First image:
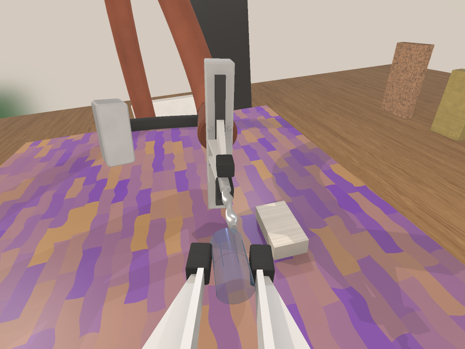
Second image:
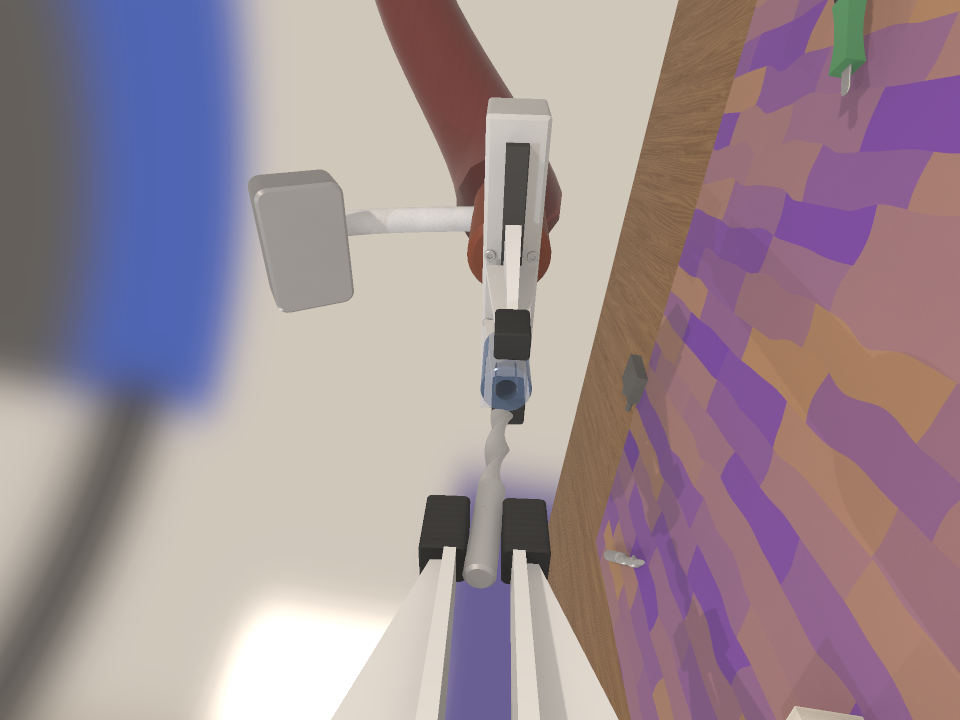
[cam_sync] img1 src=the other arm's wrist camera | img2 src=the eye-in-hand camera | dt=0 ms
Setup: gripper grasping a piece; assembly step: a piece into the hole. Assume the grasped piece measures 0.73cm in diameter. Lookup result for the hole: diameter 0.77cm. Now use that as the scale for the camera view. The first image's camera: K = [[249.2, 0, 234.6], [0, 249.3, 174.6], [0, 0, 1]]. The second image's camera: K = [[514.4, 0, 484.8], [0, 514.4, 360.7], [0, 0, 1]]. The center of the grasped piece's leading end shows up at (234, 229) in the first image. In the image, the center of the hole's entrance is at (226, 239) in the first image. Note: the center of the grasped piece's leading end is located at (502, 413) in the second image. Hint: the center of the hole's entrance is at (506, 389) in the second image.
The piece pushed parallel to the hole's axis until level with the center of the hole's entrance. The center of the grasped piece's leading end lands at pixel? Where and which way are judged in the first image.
(236, 237)
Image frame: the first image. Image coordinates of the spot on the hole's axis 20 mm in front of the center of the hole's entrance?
(221, 216)
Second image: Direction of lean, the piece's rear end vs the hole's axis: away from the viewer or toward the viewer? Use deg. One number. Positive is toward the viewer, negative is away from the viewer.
0
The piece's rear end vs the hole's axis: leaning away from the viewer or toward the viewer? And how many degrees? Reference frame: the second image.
0 deg
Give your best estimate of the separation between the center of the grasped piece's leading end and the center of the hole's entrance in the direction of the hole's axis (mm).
6.0
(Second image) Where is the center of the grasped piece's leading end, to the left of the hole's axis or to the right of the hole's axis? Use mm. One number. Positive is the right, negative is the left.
-1.4
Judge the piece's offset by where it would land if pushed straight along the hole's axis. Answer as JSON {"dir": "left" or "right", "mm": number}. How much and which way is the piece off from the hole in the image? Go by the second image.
{"dir": "left", "mm": 1.4}
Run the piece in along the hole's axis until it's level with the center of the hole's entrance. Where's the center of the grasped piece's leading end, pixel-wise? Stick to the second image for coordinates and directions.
(502, 403)
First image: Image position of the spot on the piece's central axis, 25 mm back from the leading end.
(228, 200)
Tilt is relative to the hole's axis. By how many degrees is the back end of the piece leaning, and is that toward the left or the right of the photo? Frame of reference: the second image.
4°, toward the left.
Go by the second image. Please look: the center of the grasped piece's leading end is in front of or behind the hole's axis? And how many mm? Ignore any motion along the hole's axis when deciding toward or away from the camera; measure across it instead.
5.4 mm behind
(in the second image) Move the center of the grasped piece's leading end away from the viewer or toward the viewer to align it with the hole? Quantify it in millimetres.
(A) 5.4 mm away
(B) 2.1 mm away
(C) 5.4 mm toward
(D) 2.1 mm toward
C
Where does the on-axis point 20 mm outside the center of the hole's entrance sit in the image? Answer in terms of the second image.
(506, 424)
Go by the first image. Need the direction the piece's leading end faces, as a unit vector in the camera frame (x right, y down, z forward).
[0.17, 0.55, -0.82]
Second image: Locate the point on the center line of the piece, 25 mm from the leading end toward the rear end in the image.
(495, 461)
